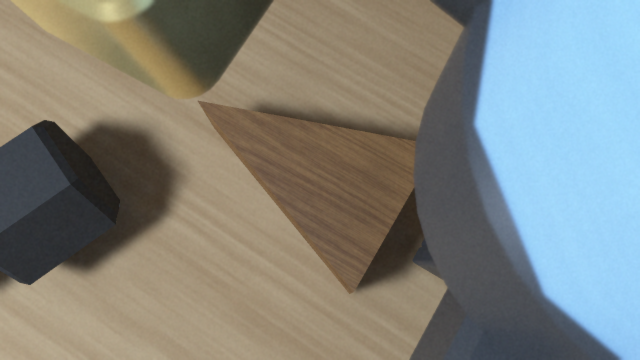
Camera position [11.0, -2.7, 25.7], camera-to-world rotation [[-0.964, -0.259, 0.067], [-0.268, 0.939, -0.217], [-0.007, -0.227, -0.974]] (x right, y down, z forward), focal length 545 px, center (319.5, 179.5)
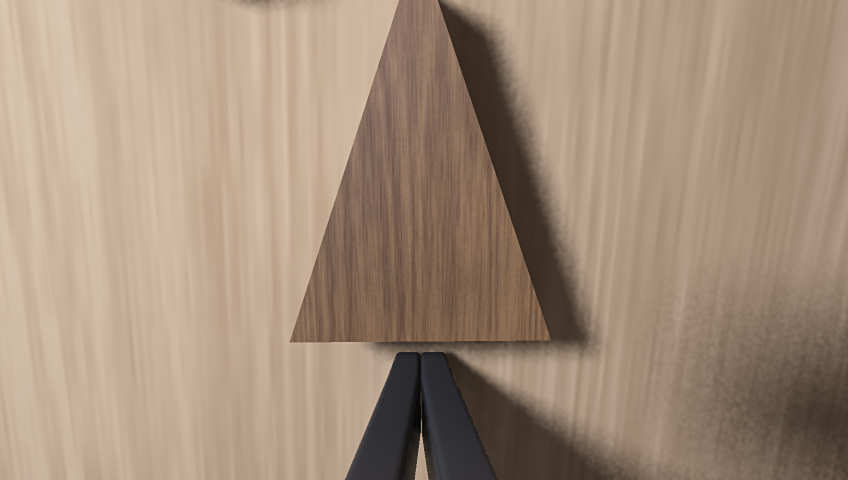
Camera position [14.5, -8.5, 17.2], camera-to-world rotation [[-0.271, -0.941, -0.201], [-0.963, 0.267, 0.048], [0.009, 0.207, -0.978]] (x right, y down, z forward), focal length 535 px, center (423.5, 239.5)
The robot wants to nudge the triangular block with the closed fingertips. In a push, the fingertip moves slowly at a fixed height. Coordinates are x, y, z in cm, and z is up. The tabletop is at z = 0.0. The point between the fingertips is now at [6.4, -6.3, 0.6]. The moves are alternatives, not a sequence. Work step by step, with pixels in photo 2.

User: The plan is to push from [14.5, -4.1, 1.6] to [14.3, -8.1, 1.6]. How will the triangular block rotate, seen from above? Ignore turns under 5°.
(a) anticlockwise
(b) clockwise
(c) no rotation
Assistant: Center of mass: [419, 210]
Path: [273, 169] to [409, 135]
Looking along the push, its line passes 2.1 cm left of the center of mass.
Pushing on the left turns it clockwise.
Answer: b

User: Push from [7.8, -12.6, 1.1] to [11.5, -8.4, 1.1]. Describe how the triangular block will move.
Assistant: Center of mass: [419, 210]
Path: [602, 297] to [443, 221]
Looking along the push, its line passes 0.1 cm left of the center of mass.
The fingertip meets that side 46° from head-on, so it slides along it, and the force ends up left of the center of mass.
That turns it clockwise.
Answer: It slides, and turns clockwise by about 20° (seen from above).

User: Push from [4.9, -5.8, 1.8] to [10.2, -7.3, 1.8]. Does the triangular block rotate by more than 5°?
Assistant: Center of mass: [419, 210]
Path: [421, 442] to [420, 277]
The line of the push goes through the center of mass.
That leaves almost no lever to turn it.
Answer: No
